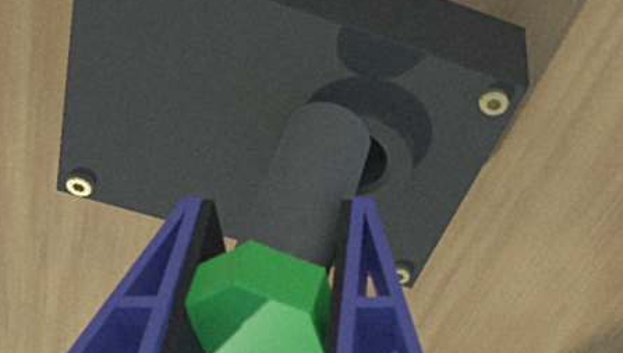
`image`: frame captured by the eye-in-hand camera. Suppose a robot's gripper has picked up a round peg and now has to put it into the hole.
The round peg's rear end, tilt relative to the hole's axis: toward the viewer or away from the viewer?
Away
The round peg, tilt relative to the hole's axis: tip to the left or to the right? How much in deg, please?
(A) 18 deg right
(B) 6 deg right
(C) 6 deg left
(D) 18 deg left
B
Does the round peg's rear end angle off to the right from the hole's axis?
No
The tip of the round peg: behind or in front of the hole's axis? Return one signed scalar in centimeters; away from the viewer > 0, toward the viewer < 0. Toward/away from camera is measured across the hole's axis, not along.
-1.20
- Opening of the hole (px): (348, 163)
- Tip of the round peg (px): (329, 135)
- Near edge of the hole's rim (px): (353, 133)
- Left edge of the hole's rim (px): (309, 155)
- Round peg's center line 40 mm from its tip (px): (271, 290)
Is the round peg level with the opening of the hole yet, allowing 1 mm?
No
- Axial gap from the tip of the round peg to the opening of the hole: 0.64 cm
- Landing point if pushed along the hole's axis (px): (333, 115)
